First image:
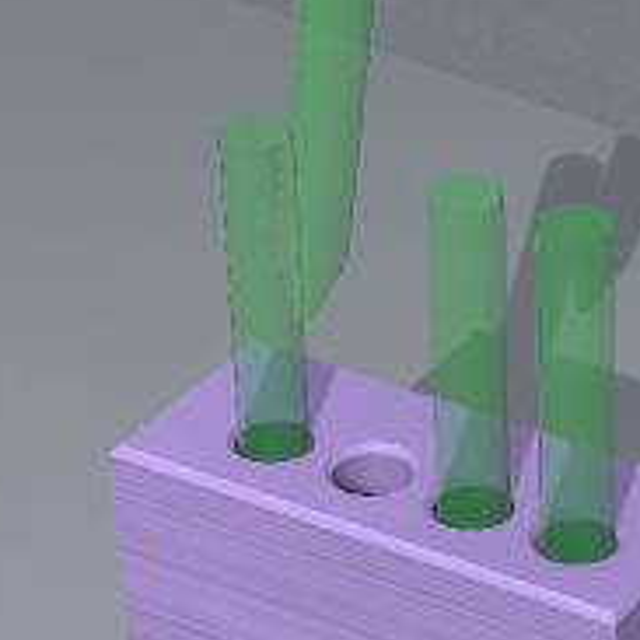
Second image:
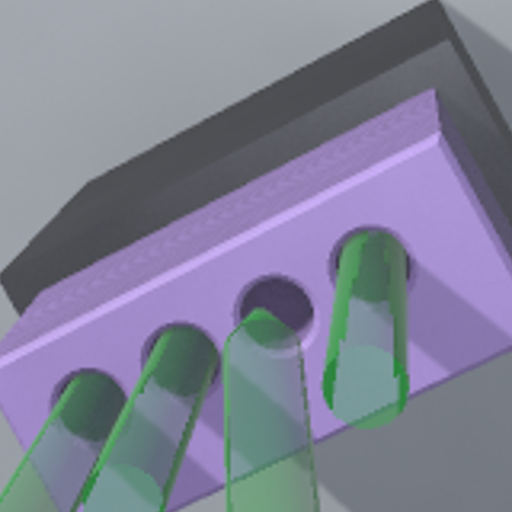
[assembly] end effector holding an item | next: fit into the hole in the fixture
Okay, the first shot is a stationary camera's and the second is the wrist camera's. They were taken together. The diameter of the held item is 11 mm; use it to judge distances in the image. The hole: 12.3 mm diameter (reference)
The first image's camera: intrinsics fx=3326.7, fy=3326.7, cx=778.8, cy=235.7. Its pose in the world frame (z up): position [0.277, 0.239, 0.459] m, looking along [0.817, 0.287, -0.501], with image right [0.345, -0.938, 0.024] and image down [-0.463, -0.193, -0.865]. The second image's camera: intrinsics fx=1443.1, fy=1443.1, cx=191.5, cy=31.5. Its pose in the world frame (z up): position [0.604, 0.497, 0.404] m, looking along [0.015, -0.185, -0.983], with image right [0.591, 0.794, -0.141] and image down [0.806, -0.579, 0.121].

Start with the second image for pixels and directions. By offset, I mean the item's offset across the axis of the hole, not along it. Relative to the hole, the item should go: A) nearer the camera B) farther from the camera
B

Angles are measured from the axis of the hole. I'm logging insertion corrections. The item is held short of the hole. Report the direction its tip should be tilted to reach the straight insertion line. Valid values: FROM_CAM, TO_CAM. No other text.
FROM_CAM

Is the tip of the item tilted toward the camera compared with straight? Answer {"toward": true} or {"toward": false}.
{"toward": true}

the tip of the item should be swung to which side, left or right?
right
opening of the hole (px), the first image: (372, 468)
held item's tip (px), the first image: (304, 317)
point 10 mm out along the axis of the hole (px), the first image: (370, 413)
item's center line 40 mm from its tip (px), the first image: (330, 54)
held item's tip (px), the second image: (259, 316)
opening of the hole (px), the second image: (276, 316)
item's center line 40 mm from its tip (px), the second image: (271, 491)
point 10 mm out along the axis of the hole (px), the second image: (271, 336)
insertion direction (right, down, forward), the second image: [0.14, -0.12, 0.98]
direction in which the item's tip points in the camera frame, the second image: [0.01, -0.33, 0.94]
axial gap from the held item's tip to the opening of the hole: 0.0300 m
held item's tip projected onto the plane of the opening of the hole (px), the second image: (277, 259)
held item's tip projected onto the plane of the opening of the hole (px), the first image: (314, 487)
